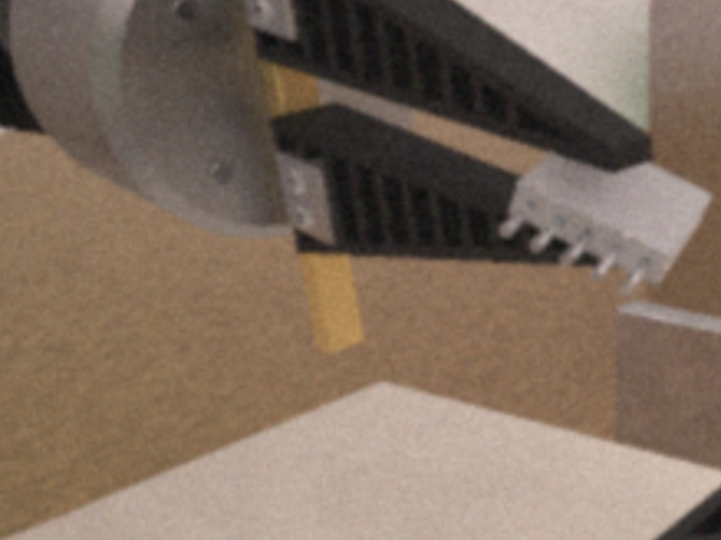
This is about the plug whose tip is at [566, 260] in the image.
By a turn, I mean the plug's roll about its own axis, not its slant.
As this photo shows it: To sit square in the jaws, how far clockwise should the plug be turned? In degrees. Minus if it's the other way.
-24
